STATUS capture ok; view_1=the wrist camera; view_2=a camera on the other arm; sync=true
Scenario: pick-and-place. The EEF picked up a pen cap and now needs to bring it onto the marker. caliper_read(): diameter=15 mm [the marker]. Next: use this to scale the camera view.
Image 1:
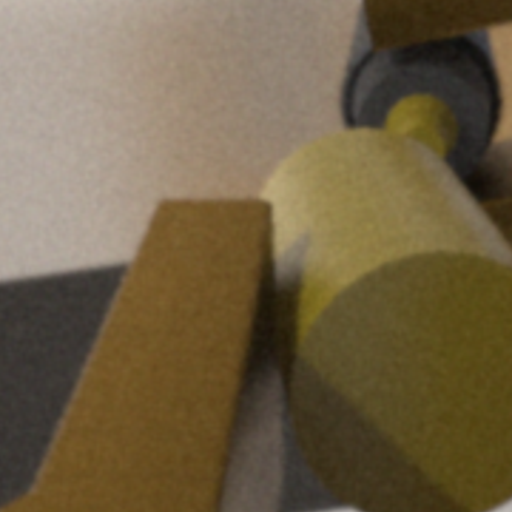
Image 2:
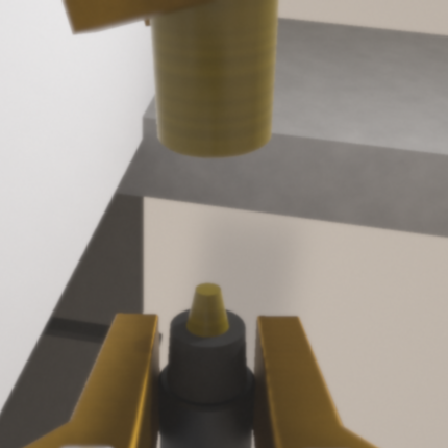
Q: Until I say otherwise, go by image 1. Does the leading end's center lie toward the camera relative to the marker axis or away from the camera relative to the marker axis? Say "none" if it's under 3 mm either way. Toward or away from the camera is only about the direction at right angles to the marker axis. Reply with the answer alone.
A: none
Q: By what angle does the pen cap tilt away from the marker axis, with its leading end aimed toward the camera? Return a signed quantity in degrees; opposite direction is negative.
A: -1
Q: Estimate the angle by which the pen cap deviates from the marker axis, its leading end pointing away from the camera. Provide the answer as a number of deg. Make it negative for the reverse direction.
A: +1
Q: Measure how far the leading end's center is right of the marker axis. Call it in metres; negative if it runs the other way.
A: -0.0050
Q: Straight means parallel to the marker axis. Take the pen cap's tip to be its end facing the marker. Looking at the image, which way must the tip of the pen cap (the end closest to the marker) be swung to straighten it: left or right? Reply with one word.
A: right
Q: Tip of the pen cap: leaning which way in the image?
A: Left
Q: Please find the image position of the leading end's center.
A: (361, 235)
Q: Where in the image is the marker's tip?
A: (421, 148)
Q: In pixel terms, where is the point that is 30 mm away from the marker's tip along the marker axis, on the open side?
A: (422, 249)
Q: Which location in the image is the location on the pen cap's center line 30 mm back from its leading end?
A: (430, 379)
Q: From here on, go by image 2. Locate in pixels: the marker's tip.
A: (208, 288)
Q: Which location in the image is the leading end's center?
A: (214, 134)
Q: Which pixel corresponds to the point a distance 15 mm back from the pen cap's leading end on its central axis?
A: (213, 38)
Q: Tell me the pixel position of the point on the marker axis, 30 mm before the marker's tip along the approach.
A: (210, 112)
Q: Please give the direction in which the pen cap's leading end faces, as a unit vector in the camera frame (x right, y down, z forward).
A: [0.02, 0.82, 0.57]
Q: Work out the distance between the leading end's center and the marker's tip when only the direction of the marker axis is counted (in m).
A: 0.0255 m
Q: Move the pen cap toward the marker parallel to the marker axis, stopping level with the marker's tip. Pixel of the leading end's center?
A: (212, 276)
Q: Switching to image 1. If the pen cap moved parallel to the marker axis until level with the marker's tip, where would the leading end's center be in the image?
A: (370, 152)
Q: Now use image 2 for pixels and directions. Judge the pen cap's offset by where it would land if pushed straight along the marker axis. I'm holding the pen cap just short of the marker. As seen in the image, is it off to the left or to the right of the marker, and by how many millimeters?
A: To the right, 0.7 mm
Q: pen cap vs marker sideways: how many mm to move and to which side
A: 0.7 mm, left
